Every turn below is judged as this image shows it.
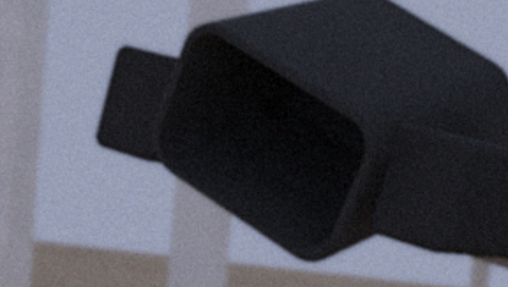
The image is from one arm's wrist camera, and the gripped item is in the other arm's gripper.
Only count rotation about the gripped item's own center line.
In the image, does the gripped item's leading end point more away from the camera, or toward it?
toward
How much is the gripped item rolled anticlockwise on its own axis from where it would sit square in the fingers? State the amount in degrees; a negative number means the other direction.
-17
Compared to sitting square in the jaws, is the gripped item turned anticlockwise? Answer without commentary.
no
